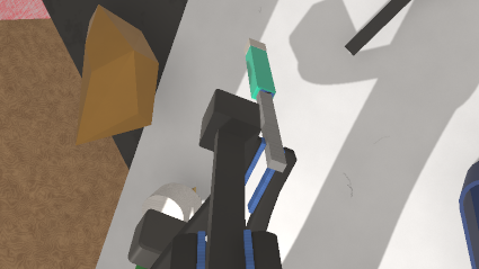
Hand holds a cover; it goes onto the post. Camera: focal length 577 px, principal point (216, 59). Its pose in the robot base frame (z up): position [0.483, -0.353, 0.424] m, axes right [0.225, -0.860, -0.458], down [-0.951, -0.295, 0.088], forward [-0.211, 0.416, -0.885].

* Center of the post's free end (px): (277, 166)
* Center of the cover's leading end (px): (230, 112)
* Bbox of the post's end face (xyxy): [267, 159, 286, 172]
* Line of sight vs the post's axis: 34 degrees
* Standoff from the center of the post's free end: 1.6 mm
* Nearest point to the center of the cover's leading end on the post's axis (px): (277, 168)
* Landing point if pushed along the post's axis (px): (230, 110)

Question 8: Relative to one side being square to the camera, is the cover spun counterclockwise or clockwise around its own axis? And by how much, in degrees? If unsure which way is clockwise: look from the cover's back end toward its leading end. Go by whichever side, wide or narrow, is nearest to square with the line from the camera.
Clockwise, 21 degrees

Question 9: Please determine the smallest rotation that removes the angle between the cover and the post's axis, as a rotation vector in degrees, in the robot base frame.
[3, 0, 1]

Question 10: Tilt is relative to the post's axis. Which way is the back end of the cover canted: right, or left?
It's canted left.

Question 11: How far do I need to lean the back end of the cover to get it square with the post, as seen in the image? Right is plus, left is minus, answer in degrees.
3°

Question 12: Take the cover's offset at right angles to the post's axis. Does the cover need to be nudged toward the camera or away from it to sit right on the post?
Away from it

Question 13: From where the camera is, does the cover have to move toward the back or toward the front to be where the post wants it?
back

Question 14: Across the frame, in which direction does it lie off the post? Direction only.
left

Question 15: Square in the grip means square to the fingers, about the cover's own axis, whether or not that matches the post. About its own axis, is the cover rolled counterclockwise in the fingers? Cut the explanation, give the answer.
No

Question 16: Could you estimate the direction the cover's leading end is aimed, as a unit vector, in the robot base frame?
[0.19, 0.46, -0.87]
